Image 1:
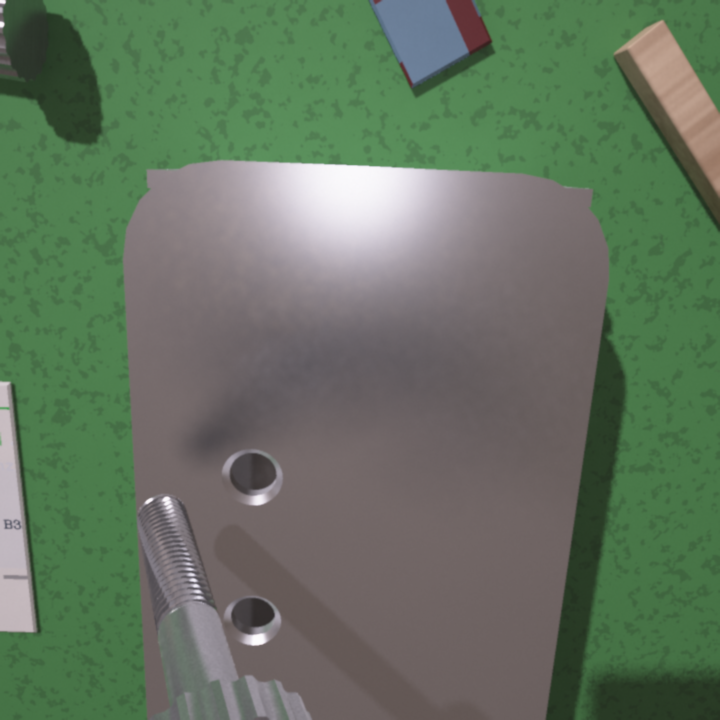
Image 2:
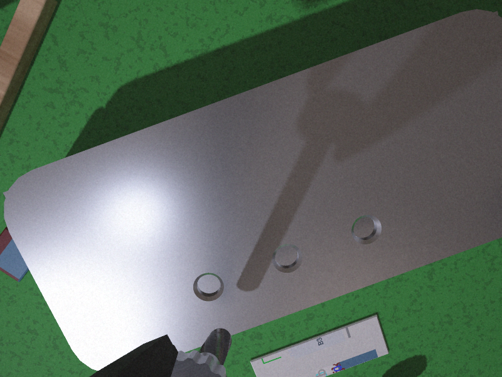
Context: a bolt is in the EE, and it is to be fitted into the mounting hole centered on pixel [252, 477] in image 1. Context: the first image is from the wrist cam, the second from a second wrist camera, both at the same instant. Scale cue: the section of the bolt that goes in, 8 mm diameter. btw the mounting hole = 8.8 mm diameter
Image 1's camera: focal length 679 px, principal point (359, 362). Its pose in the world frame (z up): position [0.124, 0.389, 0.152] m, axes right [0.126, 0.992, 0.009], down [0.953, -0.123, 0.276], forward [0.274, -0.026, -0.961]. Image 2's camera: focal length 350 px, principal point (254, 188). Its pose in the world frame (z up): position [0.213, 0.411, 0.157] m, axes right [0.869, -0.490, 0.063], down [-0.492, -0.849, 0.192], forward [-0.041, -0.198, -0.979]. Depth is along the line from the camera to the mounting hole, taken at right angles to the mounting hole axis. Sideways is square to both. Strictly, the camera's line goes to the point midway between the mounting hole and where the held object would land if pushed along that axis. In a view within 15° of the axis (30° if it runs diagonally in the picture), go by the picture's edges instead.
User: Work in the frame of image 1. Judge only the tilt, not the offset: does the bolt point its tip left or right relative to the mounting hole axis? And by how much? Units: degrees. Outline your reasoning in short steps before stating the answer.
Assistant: Tip at (161, 515)
30 mm back along its center line: (191, 635)
If it were straight, that would be at (94, 637)
The difference has a component of 88.1 px right
At about 8.25 px/mm, that's 88.1 / 8.25 = 10.7 mm
Its tail end leans asin(10.7 / 30) = 21° that way, so its tip points left
Final answer: 21 degrees left
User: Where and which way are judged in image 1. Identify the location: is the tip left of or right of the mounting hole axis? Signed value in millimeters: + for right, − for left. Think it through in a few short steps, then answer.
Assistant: Tip at (161, 515), mounting hole at (252, 477)
Gap along the axis ≈ 14.4 mm
Pushed straight in, it lands at (182, 476)
Its miss has a component of 63.9 px left
Scale that way ≈ 5.49 px/mm
Offset = 63.9 / 5.49 = 11.6 mm
Final answer: -11.6
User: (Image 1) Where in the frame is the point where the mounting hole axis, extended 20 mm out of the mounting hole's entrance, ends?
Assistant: (233, 533)
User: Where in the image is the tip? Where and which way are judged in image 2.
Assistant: (220, 340)
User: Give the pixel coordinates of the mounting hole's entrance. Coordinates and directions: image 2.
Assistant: (208, 287)
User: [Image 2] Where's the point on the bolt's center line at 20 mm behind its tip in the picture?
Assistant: (210, 358)
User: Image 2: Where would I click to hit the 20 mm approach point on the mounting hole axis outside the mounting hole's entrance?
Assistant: (204, 317)
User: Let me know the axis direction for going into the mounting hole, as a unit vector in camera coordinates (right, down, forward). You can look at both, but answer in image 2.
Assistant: [-0.06, -0.19, 0.98]
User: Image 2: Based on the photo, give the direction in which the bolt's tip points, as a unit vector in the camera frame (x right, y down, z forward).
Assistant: [0.03, 0.17, 0.98]
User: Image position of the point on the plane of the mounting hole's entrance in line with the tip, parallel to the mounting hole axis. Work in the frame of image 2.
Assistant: (221, 316)
